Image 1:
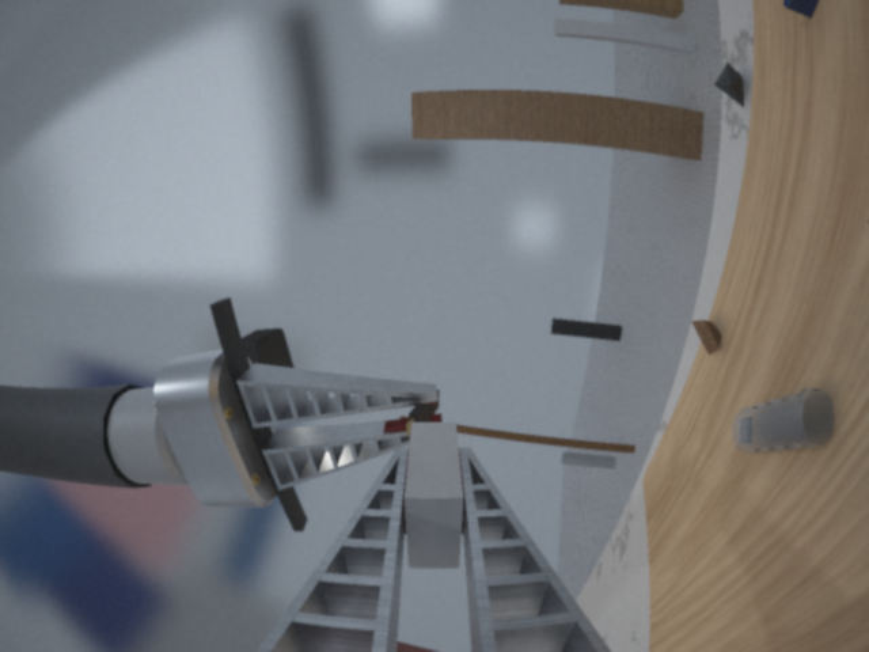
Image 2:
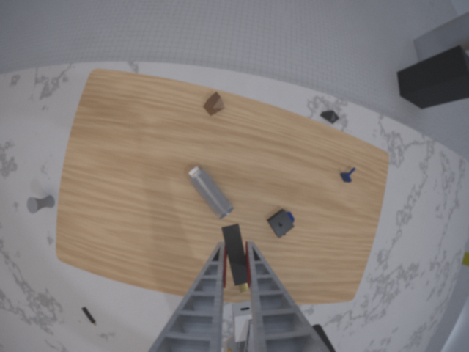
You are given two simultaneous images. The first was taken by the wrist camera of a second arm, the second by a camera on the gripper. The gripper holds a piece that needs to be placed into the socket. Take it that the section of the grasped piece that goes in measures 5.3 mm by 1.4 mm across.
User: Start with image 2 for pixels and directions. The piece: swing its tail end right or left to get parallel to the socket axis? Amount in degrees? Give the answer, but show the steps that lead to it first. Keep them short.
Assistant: Tip at [244, 291]
30 mm back along its center line: [233, 241]
If it were straight, that would be at [244, 247]
The difference has a component of 11.9 px left
At about 2.08 px/mm, that's 11.9 / 2.08 = 5.7 mm
Its tail end leans asin(5.7 / 30) = 11° that way, so its tip points right
Final answer: Right, 11°
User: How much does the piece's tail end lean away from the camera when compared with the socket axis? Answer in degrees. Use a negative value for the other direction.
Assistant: +13
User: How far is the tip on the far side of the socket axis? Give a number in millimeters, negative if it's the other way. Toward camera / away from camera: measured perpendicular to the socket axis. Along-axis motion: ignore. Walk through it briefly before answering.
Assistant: Image 2: tip at [244, 291], socket at [245, 308]
Image 1: tip at [408, 429], socket at [432, 468]
Let g be the gap along the axis, d the offset away from image 2's camera, and s the offset to the right in image 2
s ≈ -0.7 mm
In image 2 it looks 9.9 mm out along the axis: 0.62 g + 0.78 d = 9.9
In image 1 it looks -8.8 mm across the axis (right is positive): 0.98 d - 0.22 s = -8.8
Solving: g = 27.5 mm, d = -9.1 mm
Final answer: -9.1
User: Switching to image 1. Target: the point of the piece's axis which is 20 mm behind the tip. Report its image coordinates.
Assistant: [423, 411]
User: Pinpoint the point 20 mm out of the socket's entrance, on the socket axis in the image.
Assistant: [432, 434]
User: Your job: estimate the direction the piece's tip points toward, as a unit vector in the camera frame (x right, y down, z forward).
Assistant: [-0.26, 0.15, -0.95]
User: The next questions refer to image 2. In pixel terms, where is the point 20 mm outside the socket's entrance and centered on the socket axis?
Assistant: [245, 288]
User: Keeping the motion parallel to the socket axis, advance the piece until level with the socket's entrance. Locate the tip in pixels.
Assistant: [243, 319]
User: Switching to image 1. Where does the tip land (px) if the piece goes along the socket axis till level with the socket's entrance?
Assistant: [403, 474]
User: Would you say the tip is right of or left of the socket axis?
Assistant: Left
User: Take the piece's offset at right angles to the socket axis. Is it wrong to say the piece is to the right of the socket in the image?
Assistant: Yes
